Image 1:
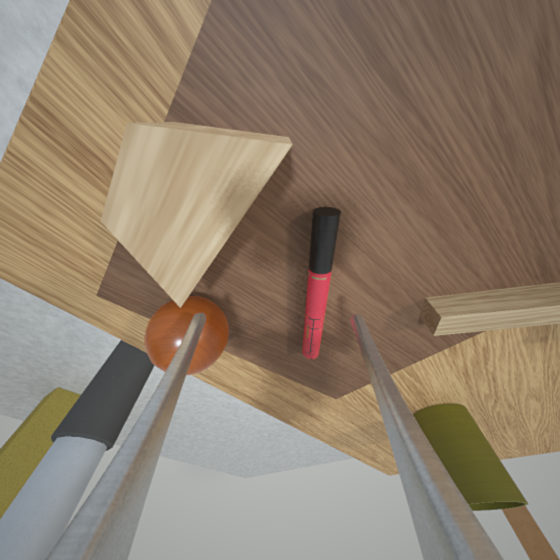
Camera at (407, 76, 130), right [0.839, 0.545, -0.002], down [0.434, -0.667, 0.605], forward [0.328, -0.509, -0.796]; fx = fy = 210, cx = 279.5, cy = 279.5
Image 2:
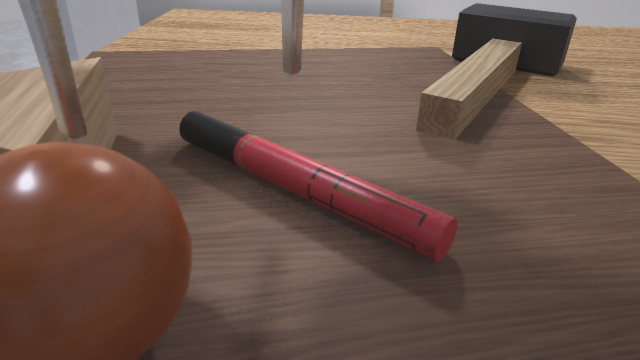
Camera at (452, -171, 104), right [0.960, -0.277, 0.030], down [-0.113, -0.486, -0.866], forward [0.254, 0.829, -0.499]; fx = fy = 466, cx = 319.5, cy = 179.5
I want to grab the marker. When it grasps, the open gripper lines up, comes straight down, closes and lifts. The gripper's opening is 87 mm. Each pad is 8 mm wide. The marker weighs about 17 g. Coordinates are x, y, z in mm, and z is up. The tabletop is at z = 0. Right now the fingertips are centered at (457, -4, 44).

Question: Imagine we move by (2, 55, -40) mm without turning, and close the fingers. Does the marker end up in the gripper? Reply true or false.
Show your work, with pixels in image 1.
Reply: Open fingertips: (258, 218) and (399, 219)
Their height above the table: 4 mm
Way in: clear.
The fingers overlap it by 12 mm from their tips.
Width at the pads: 15 mm
Once gripped, the pads press on it head-on.
Weight: about 17 g
Center of mass: (316, 299), 63 mm horizontally from the middle of where it's gripped
The pads can hold that.
Answer: true

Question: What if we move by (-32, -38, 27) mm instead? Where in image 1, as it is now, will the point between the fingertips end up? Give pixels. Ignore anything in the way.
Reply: (190, 373)

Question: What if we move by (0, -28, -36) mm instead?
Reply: (259, 304)
